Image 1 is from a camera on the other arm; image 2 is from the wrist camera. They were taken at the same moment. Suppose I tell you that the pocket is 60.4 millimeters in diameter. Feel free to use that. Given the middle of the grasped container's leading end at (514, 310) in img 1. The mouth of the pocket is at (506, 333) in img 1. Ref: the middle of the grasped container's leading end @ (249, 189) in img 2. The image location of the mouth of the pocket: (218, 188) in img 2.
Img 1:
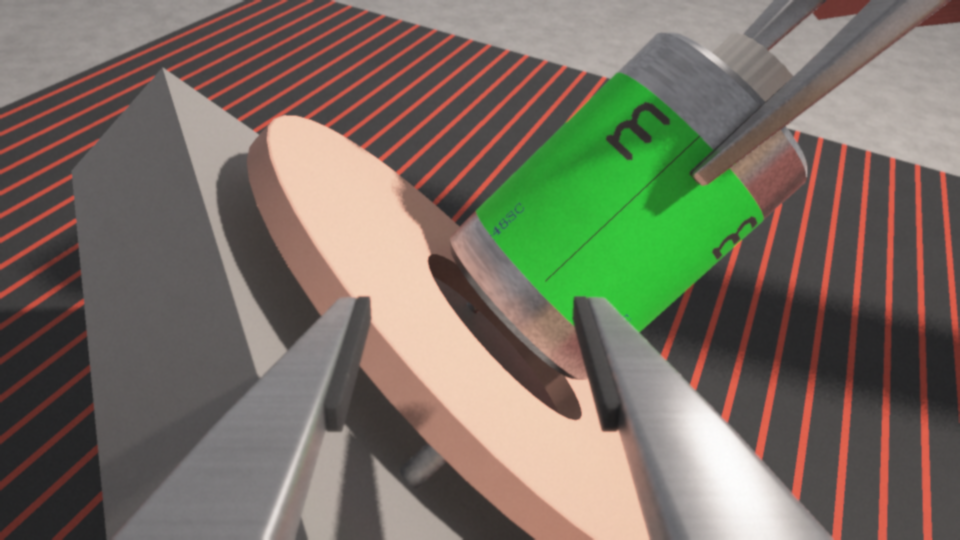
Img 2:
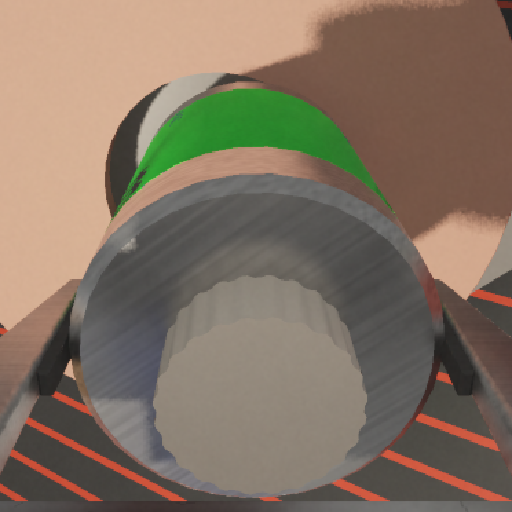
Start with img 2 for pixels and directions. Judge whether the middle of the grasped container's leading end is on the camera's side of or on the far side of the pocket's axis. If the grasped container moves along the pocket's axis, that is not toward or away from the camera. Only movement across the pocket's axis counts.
camera's side
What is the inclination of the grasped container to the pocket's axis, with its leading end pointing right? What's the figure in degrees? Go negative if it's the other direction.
-1
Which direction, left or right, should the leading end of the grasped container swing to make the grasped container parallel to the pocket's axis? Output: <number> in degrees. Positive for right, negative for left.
+1
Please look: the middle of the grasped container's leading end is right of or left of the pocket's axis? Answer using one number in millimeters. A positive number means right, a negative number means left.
+8
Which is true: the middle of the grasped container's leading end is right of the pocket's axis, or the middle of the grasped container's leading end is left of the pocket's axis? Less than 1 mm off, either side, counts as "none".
right
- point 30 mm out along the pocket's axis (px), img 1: (586, 259)
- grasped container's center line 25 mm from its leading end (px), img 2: (251, 224)
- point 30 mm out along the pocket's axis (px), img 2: (212, 229)
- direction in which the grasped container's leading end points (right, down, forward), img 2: [-0.02, -0.40, 0.92]
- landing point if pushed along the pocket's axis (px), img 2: (249, 184)
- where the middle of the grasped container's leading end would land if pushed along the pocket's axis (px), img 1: (502, 321)
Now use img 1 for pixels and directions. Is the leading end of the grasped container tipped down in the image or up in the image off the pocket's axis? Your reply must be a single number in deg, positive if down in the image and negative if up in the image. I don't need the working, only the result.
0
